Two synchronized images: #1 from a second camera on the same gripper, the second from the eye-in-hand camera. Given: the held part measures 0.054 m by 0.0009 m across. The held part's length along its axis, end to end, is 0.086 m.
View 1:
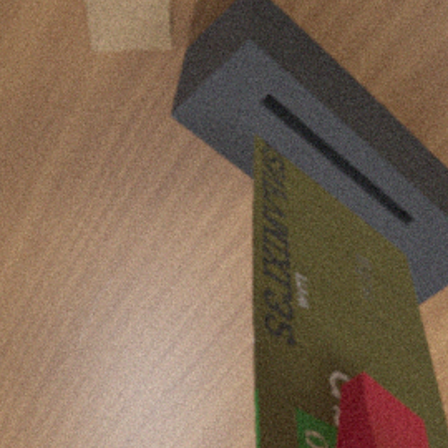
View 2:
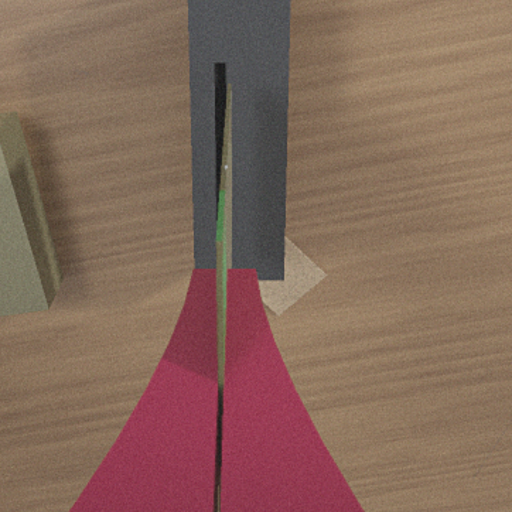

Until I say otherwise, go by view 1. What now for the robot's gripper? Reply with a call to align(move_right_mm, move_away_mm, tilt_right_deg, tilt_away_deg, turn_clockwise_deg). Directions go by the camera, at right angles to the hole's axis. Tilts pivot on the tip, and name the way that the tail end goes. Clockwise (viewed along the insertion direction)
align(3.1, -0.7, 0, 0, 0)
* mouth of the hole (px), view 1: x=343, y=164
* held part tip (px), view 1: x=336, y=199
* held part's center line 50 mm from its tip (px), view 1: x=360, y=363
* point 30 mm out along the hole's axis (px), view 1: x=356, y=242
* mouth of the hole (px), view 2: x=220, y=157
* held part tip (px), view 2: x=230, y=178
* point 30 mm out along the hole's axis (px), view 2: x=217, y=200
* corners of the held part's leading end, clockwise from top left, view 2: x=227, y=88, x=231, y=88, x=232, y=260, x=229, y=260
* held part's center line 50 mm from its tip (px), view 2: x=226, y=275
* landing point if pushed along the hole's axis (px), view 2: x=230, y=161
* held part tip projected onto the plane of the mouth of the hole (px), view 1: x=331, y=168

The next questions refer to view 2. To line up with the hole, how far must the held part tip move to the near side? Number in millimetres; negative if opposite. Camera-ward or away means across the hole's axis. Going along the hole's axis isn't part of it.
+1

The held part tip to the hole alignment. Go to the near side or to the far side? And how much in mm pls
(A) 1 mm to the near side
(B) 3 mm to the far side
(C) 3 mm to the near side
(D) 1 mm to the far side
A

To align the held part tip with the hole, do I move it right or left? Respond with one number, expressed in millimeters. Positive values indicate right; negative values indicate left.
-3
